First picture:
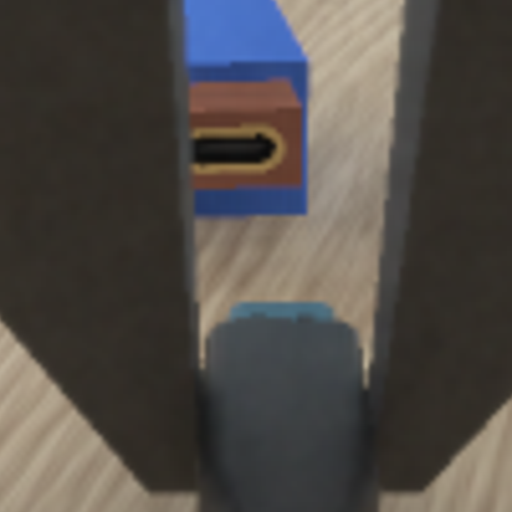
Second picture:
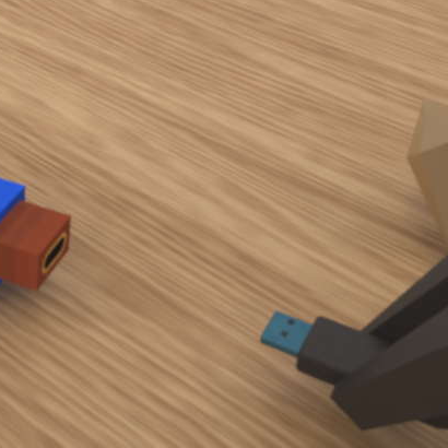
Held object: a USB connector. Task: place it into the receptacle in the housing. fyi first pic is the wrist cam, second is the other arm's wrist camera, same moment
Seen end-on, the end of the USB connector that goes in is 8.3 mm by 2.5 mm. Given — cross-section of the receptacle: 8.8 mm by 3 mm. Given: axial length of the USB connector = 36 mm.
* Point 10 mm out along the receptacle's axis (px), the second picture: (103, 268)
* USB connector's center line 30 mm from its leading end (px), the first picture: (288, 500)
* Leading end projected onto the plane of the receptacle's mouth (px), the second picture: (54, 256)
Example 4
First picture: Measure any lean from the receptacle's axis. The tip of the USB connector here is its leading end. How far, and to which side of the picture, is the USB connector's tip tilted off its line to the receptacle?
6° to the right
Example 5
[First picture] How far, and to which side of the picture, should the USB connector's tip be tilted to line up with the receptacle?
6° to the left
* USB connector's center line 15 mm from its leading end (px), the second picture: (353, 360)
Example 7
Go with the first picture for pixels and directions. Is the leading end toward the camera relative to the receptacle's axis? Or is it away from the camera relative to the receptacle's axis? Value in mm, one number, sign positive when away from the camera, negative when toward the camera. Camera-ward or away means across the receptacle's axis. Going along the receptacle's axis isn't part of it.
+0.9
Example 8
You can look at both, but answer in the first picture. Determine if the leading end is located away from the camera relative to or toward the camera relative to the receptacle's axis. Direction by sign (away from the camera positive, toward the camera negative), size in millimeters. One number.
+0.9
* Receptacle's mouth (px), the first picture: (230, 149)
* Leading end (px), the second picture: (268, 326)
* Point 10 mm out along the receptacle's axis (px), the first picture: (241, 180)
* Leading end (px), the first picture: (282, 315)
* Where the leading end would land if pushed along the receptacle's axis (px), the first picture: (231, 158)
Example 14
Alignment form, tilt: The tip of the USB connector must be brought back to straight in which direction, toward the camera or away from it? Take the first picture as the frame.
The tip must be brought back 2° toward the camera.
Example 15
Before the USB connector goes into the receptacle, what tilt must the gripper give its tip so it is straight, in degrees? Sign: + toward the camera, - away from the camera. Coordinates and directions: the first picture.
+2°
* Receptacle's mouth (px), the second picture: (54, 252)
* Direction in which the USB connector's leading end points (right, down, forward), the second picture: [-0.87, -0.29, 0.40]
